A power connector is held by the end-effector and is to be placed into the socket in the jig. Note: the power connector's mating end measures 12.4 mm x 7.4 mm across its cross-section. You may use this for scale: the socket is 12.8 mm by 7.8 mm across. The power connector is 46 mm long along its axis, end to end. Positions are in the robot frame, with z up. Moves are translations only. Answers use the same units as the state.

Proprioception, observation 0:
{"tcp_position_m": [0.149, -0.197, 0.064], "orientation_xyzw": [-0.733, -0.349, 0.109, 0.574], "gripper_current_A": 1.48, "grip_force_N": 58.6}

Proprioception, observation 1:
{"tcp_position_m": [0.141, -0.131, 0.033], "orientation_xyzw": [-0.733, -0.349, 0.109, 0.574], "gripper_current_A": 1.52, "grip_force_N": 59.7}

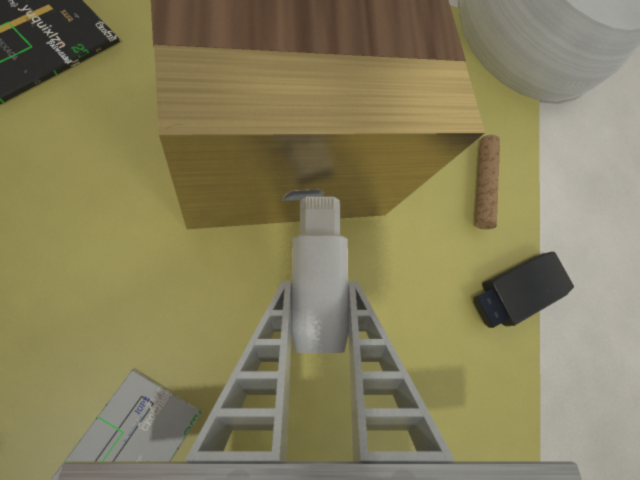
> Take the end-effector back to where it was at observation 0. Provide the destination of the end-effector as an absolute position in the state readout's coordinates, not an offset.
[0.149, -0.197, 0.064]
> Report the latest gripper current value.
1.52 A
